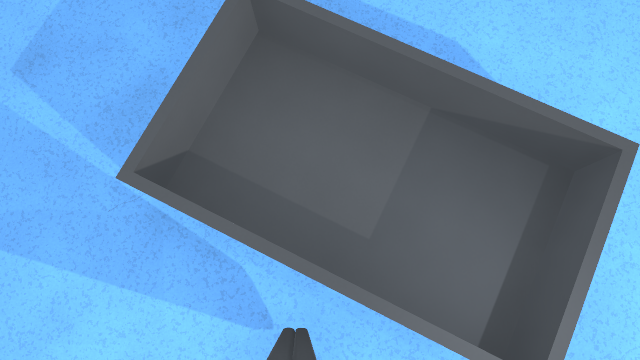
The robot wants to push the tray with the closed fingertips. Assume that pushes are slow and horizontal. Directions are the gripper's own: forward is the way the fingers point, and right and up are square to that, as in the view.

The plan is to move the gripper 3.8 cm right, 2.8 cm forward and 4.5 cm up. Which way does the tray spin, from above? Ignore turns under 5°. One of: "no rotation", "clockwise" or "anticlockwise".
anticlockwise

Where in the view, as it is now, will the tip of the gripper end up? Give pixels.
(409, 181)

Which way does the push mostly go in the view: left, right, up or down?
up

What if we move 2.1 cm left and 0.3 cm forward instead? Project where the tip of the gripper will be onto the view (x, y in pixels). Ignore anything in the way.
(233, 334)

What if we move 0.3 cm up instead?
(295, 333)

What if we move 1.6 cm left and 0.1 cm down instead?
(245, 343)
